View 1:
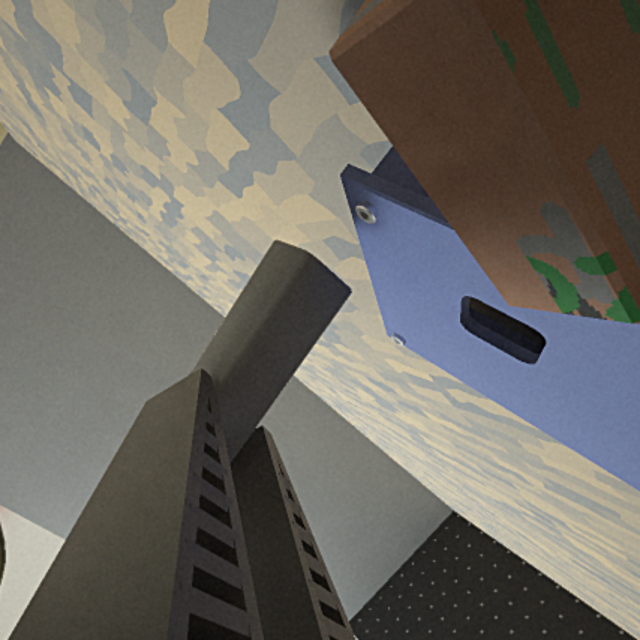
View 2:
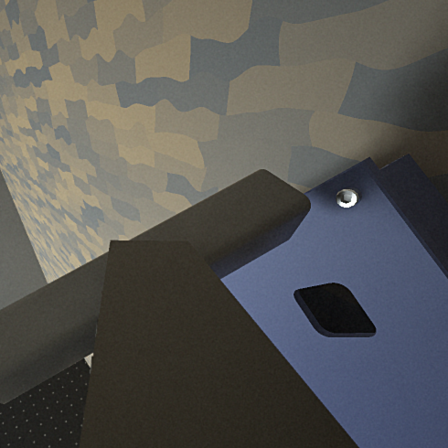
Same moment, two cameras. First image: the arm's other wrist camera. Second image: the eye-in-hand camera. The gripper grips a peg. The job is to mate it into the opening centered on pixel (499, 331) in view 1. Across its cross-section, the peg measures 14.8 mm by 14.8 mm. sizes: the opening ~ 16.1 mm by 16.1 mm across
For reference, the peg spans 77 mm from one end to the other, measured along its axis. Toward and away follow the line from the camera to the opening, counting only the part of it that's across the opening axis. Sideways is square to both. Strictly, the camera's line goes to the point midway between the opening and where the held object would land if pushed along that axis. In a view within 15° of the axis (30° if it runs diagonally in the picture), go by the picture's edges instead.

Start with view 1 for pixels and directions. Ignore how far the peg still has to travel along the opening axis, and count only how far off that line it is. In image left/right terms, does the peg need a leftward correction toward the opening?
No

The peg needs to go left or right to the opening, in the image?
Right

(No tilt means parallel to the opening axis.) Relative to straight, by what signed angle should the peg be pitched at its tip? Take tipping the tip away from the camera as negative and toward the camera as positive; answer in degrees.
-7°

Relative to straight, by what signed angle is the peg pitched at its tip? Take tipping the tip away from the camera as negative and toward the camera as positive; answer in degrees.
+7°

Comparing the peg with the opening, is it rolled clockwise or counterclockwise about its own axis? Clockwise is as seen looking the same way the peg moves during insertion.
Counterclockwise

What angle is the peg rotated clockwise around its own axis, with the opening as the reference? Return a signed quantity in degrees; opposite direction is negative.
-25

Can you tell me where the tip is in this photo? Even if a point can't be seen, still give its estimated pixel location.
x=313, y=264

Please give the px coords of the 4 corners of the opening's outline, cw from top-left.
x=461, y=291, x=549, y=336, x=533, y=368, x=459, y=327

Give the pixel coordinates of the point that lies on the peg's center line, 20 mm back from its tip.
x=255, y=351

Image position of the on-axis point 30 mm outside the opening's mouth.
x=389, y=455

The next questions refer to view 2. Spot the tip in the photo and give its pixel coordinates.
x=273, y=205

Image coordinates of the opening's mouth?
x=330, y=311

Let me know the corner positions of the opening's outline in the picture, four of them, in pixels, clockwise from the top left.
x=289, y=290, x=343, y=280, x=382, y=337, x=320, y=337

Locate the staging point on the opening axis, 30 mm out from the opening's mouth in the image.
x=251, y=367

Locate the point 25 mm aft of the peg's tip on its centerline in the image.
x=185, y=254

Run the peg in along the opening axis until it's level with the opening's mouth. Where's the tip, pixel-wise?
x=303, y=189

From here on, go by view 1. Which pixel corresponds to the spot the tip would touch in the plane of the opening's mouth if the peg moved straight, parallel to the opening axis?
x=348, y=220

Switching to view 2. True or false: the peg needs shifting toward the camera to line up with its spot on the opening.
False

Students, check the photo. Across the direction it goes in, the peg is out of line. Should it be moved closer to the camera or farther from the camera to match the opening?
Farther
